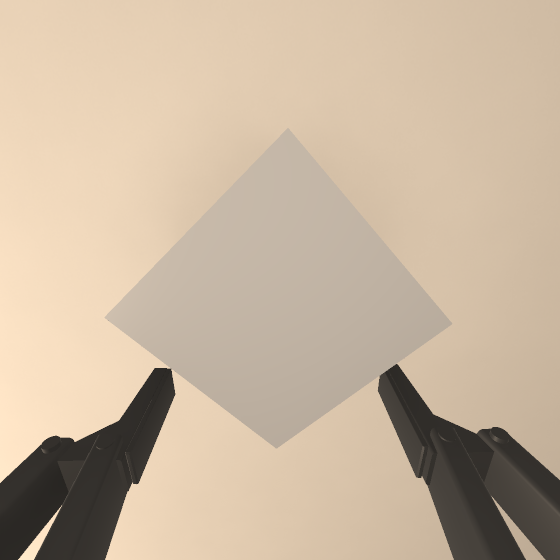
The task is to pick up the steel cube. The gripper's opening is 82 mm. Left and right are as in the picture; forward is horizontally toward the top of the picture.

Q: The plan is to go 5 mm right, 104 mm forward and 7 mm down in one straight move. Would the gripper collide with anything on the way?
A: Yes
